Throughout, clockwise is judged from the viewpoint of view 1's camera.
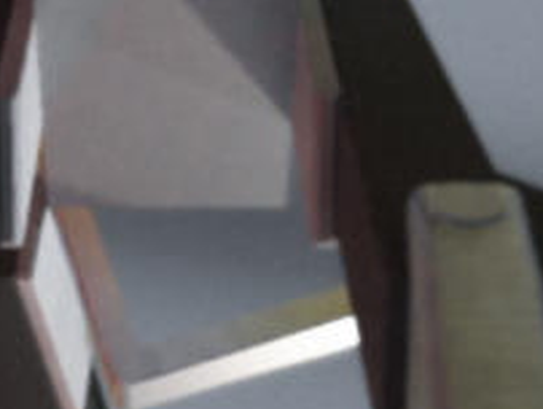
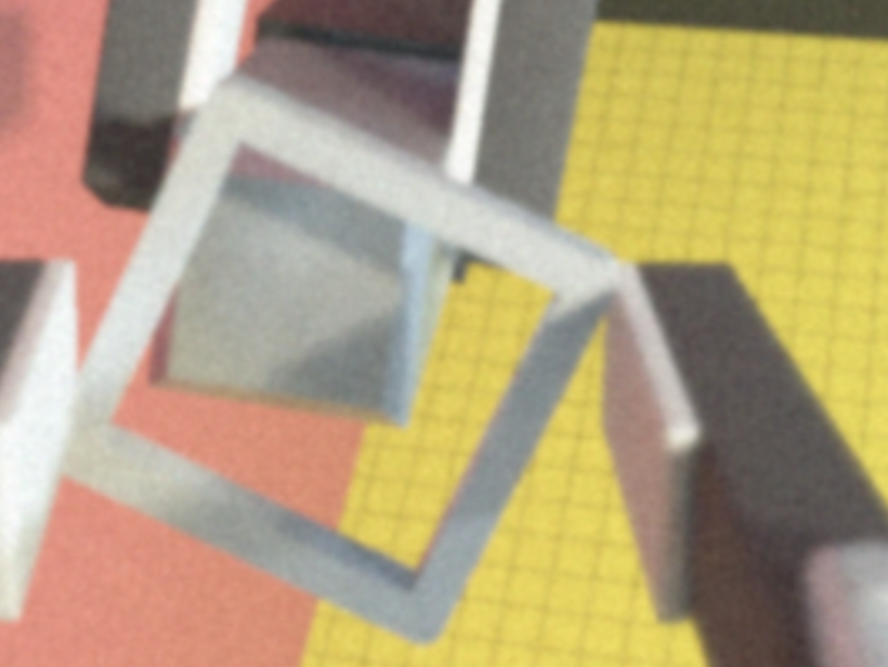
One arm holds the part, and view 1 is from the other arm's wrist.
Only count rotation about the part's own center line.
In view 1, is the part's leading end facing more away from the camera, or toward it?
toward
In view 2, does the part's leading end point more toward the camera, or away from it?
away
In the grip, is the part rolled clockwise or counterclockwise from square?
counterclockwise
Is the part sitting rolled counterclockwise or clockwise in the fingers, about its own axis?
counterclockwise
